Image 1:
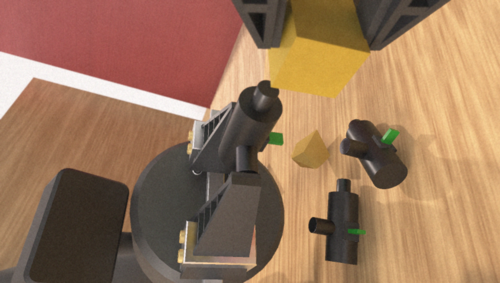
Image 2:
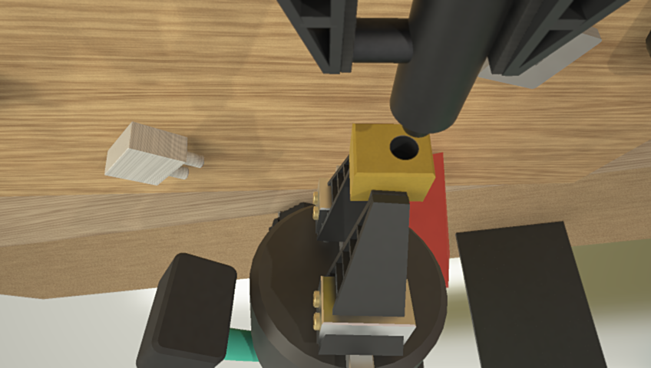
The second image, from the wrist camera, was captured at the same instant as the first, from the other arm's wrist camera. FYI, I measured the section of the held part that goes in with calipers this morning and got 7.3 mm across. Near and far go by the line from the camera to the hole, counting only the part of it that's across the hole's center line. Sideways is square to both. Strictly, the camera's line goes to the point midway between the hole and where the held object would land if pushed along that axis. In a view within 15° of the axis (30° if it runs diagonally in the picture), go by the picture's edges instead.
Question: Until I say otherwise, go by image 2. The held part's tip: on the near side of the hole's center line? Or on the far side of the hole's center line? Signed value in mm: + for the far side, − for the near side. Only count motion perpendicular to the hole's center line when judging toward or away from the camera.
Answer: -2.8
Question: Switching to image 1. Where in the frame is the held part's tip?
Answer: [268, 88]
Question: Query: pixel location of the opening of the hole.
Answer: [296, 55]
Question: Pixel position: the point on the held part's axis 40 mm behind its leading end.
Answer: [236, 152]
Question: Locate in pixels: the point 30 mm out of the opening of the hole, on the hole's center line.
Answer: [262, 119]
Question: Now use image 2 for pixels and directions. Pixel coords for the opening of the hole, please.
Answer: [404, 147]
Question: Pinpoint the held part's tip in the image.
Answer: [416, 125]
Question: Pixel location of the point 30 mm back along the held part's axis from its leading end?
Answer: [453, 22]
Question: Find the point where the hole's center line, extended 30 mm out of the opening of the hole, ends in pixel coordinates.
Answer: [430, 69]
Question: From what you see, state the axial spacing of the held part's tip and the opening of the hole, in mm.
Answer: 14.4 mm
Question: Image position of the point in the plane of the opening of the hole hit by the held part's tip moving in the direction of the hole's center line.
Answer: [405, 157]
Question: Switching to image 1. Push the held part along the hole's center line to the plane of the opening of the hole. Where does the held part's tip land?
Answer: [286, 53]
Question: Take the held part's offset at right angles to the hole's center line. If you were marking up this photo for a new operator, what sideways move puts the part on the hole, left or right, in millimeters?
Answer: Right, 2.8 mm
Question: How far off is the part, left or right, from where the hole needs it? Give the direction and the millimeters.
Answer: 2.8 mm left
